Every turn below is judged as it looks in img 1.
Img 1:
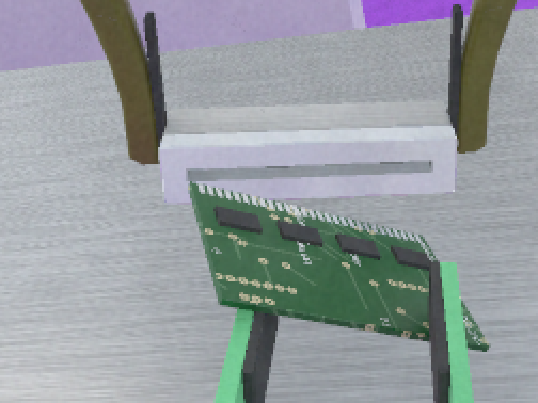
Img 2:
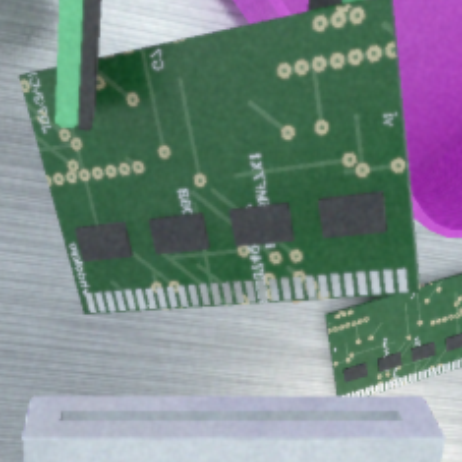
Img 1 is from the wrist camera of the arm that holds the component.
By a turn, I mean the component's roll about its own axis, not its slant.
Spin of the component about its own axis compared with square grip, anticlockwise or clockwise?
Clockwise
